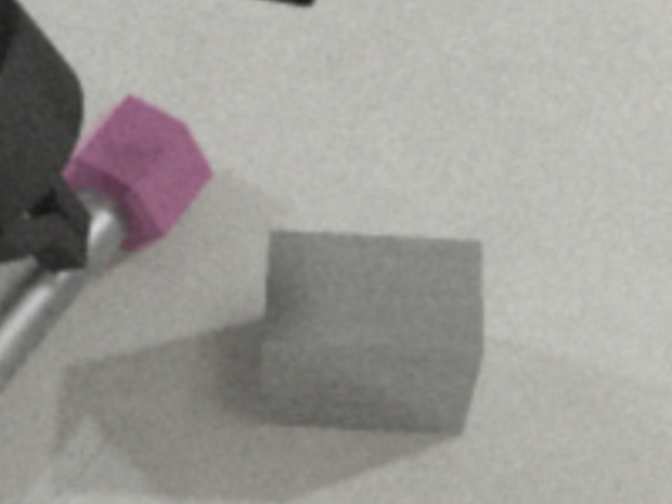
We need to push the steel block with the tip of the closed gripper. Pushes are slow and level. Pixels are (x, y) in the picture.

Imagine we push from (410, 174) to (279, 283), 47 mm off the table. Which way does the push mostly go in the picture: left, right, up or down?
left

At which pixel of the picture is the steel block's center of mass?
(367, 334)

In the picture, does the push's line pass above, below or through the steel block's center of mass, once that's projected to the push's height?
Above it

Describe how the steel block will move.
It slides, and turns counterclockwise by about 30° (seen from above).
